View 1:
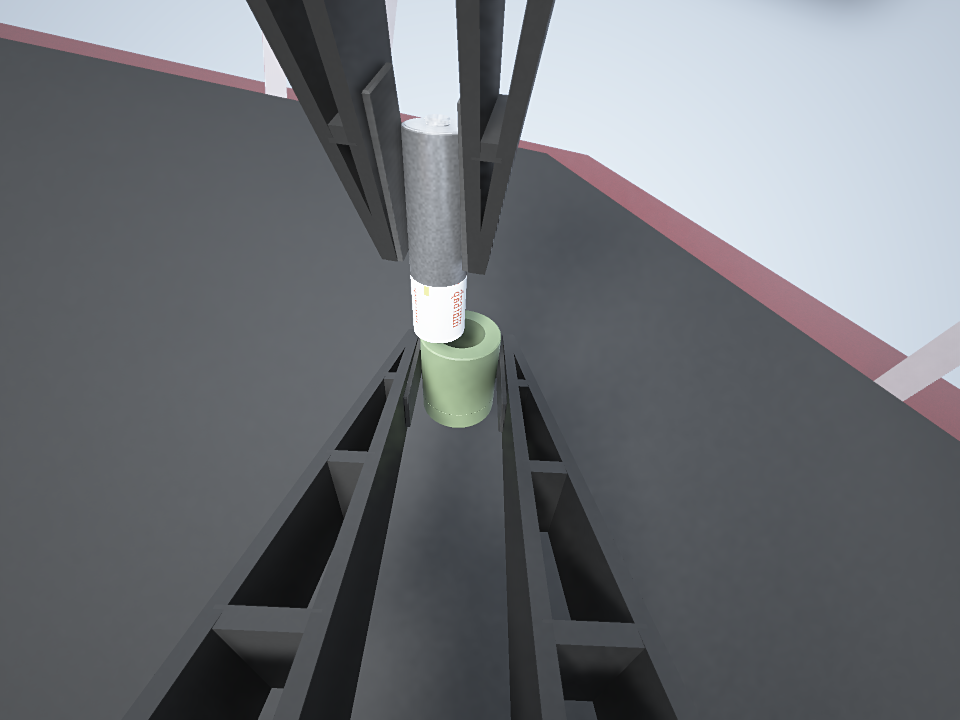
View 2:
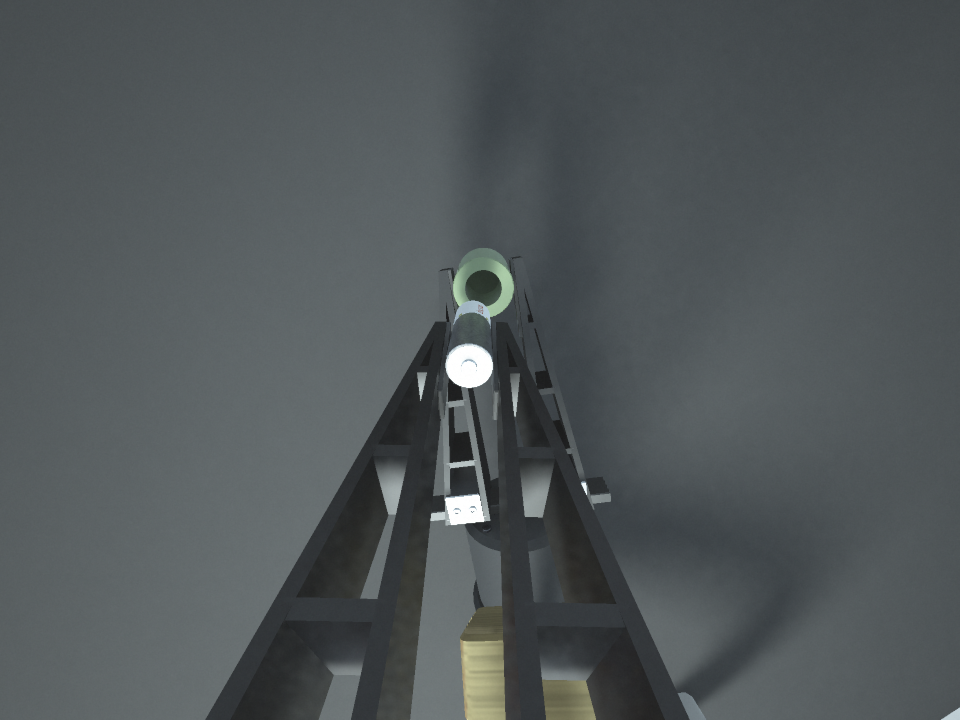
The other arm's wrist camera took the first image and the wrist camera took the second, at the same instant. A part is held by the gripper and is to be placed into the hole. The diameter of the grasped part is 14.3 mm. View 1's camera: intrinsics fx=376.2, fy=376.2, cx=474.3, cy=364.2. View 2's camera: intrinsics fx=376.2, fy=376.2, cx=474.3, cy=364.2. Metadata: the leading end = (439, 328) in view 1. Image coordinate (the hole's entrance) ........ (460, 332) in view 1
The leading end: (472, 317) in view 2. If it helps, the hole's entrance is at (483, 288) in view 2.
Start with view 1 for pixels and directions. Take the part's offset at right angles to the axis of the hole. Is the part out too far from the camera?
No
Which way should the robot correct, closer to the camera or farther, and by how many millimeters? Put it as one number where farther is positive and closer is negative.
+8.8 mm
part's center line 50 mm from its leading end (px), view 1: (437, 124)
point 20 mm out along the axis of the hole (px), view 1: (463, 276)
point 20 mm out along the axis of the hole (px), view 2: (483, 300)
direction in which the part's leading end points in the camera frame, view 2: [0.02, -0.41, 0.91]
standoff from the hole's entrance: 8.2 mm
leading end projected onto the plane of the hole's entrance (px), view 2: (473, 311)
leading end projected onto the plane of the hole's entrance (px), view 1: (439, 350)
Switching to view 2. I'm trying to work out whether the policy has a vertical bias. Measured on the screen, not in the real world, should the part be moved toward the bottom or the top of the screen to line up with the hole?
Top
